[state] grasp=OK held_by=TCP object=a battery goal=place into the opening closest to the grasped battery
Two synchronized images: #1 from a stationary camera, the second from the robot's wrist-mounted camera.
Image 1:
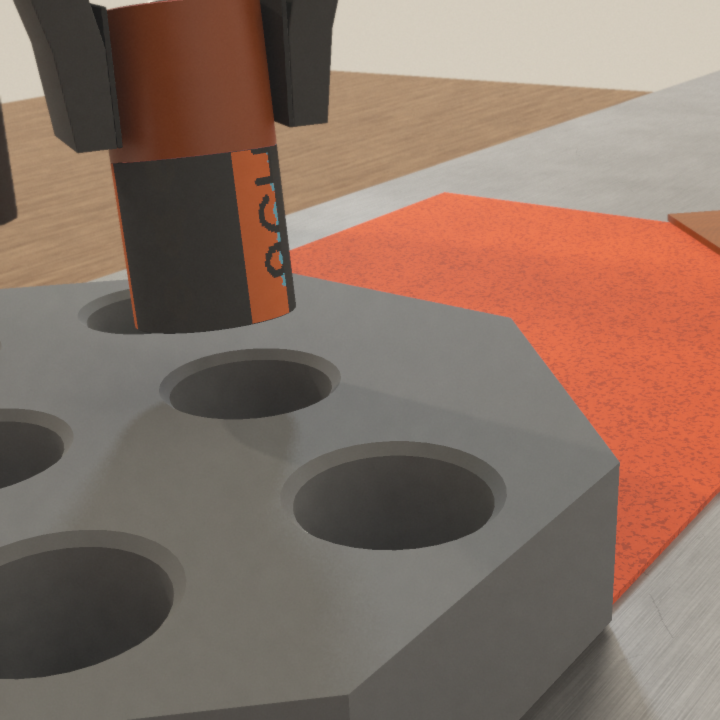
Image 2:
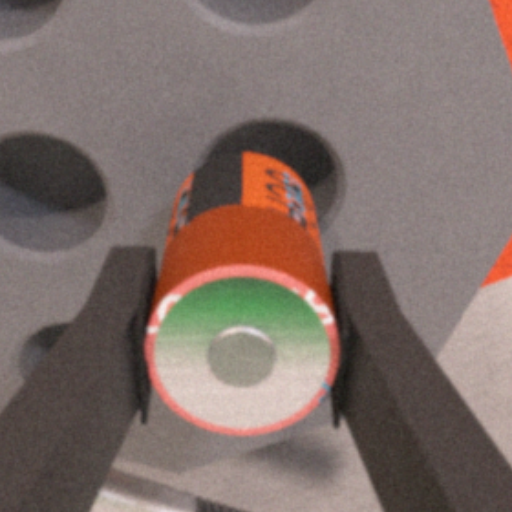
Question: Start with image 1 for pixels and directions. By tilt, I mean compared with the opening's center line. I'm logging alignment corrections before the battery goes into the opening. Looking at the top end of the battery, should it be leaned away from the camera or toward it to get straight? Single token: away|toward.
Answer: toward
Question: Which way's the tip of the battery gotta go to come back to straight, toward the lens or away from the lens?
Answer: Away
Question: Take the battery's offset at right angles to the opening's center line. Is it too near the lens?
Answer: Yes
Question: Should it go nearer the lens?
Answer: No
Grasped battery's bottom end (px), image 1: (216, 316)
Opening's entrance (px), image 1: (250, 381)
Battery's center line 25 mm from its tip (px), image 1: (199, 194)
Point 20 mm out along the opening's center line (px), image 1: (243, 291)
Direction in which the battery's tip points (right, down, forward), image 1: [0.10, 0.97, 0.22]
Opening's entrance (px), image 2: (268, 188)
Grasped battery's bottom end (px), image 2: (243, 220)
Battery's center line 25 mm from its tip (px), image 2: (242, 265)
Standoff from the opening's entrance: 16 mm
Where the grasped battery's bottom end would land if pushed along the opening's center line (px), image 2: (244, 187)
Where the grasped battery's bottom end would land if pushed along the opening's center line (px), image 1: (222, 386)
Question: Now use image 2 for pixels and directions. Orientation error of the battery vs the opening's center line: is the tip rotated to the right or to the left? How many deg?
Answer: Left, 1°
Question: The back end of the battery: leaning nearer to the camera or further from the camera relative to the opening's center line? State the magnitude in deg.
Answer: Nearer, 10°
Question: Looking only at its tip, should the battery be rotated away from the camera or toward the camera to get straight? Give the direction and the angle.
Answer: Toward the camera, 10°
